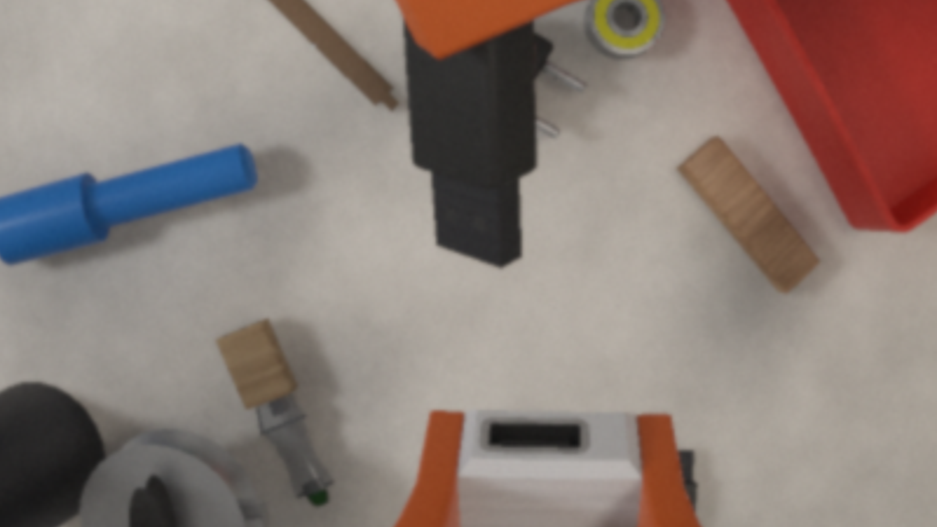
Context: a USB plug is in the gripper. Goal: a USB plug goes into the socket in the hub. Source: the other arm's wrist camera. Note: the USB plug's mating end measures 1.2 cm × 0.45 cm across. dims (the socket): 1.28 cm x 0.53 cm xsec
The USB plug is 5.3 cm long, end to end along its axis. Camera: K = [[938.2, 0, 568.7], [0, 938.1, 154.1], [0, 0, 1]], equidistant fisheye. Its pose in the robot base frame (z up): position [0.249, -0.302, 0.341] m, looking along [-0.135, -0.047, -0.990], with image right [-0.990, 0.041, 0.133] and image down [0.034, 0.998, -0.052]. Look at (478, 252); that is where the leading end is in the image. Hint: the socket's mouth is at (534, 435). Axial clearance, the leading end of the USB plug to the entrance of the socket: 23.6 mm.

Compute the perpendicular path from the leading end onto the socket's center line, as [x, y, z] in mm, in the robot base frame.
[-6.5, 4.7, 9.5]

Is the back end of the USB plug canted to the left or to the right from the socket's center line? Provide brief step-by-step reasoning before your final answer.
Leading end at (478, 252)
20 mm back along its center line: (471, 108)
If it were straight, that would be at (475, 112)
The difference has a component of 5.0 px to the left
At about 7.96 px/mm, that's 5.0 / 7.96 = 0.6 mm
Its back end leans asin(0.6 / 20) = 2° that way, so its leading end points to the right
So: Left

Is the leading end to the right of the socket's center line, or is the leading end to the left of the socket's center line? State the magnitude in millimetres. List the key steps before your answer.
Leading end at (478, 252), socket at (534, 435)
Gap along the axis ≈ 23.6 mm
Pushed straight in, it lands at (482, 391)
Its miss has a component of 51.2 px to the left
Scale that way ≈ 7.04 px/mm
Offset = 51.2 / 7.04 = 7.3 mm
So: 7.3 mm left

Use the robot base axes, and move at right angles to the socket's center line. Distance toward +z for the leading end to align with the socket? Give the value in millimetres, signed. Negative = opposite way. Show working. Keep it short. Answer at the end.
Move to the right ≈ 7.3 mm, along [-1.00, 0.03, 0.06]
Move away from the viewer ≈ -10.1 mm, along [-0.07, -0.44, -0.89]
z: 7.3 × 0.06 + -10.1 × -0.89 = 9.4 mm
So: 9.4

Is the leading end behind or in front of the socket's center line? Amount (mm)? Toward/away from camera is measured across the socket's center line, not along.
10.1 mm behind

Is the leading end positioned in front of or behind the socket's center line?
Behind

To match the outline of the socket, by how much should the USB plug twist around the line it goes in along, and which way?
Anticlockwise, 37°.

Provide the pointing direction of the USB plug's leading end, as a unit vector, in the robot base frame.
[-0.03, 0.92, -0.38]

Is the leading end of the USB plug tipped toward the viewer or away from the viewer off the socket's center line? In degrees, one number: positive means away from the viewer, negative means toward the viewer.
-4

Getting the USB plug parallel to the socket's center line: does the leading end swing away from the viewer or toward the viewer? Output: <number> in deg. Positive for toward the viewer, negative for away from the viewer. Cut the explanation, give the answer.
-4

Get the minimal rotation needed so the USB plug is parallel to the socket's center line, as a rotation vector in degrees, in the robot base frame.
[-4, -1, -1]

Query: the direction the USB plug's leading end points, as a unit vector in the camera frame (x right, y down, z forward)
[0.01, 0.94, 0.34]

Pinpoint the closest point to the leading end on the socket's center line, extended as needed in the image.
(535, 291)

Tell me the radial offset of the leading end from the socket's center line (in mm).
12.4
